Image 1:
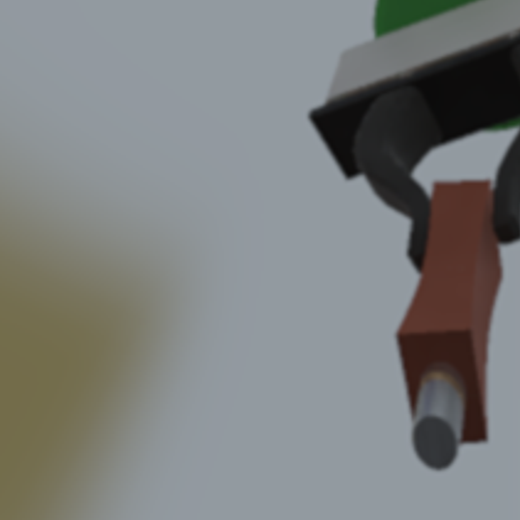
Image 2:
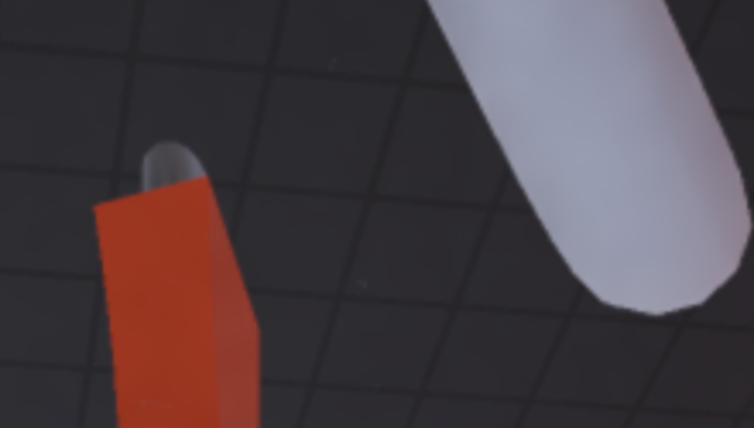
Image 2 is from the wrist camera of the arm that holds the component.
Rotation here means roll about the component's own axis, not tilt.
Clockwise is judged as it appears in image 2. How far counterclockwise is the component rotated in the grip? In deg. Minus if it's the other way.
+18
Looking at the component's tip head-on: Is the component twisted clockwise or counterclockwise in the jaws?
Clockwise
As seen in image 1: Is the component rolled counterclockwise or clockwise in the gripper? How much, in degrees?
Clockwise, 18°
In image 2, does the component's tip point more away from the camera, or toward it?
Away
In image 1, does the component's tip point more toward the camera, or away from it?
Toward
